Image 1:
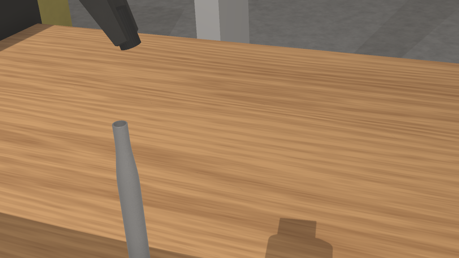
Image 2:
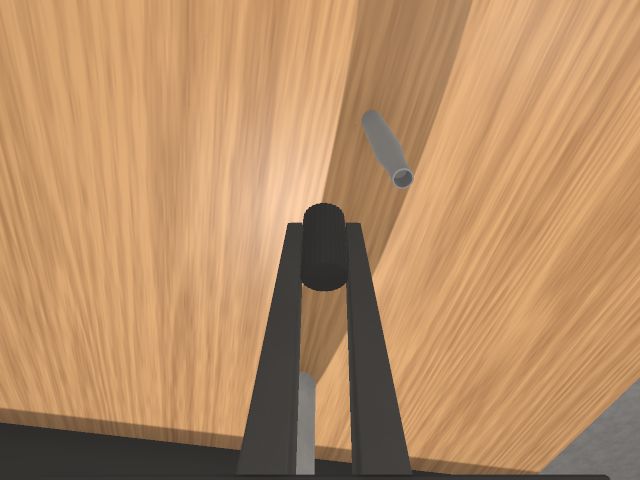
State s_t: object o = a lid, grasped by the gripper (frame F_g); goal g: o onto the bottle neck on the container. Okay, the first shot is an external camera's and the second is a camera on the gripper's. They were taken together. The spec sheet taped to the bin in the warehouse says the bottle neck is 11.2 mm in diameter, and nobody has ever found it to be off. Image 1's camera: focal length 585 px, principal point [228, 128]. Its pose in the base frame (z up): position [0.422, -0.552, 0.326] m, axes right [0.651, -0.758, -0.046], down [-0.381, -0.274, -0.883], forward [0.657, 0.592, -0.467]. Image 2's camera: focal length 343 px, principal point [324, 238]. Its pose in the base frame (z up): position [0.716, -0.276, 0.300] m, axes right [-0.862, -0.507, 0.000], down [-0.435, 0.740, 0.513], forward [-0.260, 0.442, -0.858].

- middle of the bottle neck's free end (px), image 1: [119, 123]
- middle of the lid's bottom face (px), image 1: [131, 45]
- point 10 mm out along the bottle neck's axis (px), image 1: [117, 111]
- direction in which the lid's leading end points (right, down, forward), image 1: [0.31, 0.86, 0.40]
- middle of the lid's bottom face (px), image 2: [323, 218]
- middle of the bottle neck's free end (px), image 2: [403, 178]
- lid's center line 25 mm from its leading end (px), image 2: [324, 268]
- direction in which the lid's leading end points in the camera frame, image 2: [0.00, -0.73, 0.68]
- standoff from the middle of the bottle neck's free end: 44.8 mm
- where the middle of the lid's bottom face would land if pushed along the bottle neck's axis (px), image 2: [324, 177]
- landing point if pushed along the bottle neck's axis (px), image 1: [138, 100]
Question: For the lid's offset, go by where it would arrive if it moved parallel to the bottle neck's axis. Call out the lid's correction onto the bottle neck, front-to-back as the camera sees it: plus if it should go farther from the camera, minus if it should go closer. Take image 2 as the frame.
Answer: +13.0 mm
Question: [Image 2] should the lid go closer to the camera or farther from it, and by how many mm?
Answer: farther from the camera, 13.0 mm
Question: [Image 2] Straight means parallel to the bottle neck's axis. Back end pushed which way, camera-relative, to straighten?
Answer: Toward the camera.
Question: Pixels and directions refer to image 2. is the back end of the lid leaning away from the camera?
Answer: yes
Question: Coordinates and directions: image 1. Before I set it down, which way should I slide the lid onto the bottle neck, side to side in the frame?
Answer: Left
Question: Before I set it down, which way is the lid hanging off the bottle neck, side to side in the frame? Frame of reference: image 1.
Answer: Right
